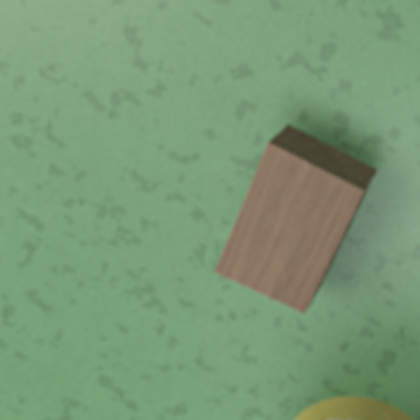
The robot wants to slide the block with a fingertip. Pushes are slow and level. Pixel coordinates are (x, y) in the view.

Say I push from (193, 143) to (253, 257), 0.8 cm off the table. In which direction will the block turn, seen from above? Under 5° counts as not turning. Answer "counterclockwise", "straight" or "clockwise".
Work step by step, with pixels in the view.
In the view, it goes mostly down.
The center of mass is at (296, 220).
The push's line passes left of the center of mass.
Pushing down, left of the center of mass, turns it counterclockwise.
Answer: counterclockwise
